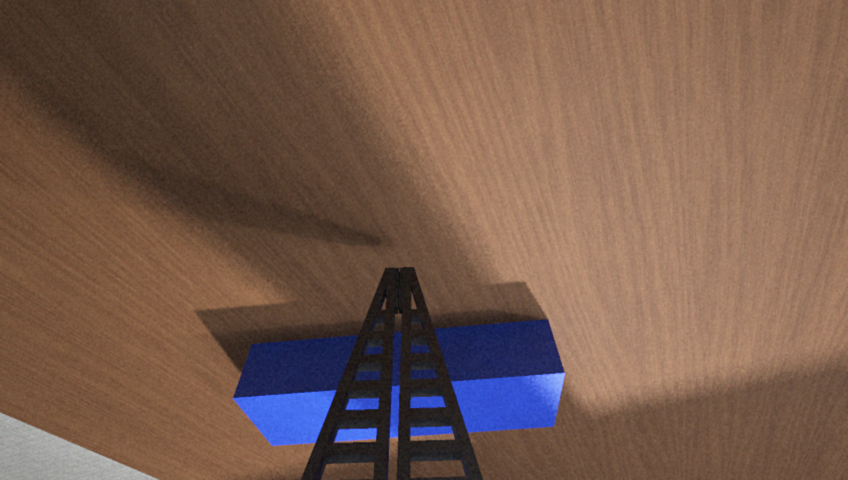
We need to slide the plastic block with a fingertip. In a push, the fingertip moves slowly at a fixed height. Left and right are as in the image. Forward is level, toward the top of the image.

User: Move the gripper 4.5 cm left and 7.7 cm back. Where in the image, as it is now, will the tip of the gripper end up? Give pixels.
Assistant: [320, 376]

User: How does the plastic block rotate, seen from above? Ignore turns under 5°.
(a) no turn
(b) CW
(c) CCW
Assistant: c
